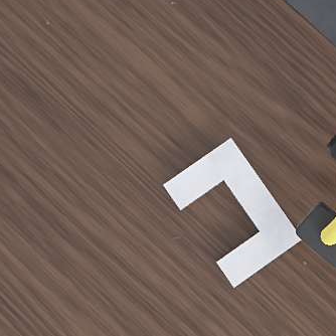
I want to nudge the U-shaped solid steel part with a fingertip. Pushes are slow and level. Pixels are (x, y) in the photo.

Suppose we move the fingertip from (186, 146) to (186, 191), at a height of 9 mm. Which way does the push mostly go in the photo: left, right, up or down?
down

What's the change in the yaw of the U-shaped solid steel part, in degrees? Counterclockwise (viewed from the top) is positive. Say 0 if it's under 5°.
18
